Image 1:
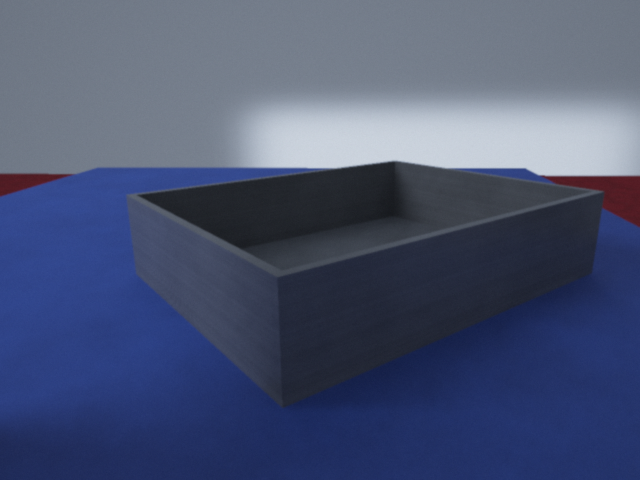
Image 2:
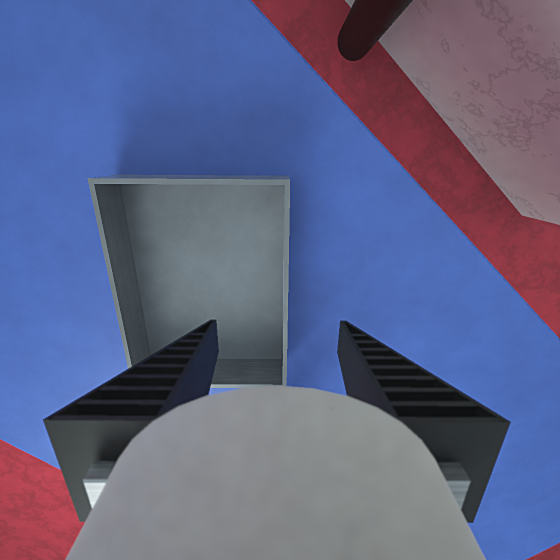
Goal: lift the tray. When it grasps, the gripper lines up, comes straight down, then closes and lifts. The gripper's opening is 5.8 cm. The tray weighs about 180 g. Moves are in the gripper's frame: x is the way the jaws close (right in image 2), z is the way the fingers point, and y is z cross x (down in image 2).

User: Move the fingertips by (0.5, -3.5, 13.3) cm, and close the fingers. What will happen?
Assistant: It's held firmly, and lifts cleanly.

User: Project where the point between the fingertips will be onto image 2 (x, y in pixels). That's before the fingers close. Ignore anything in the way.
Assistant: (284, 214)

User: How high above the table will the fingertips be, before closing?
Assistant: 2.8 cm
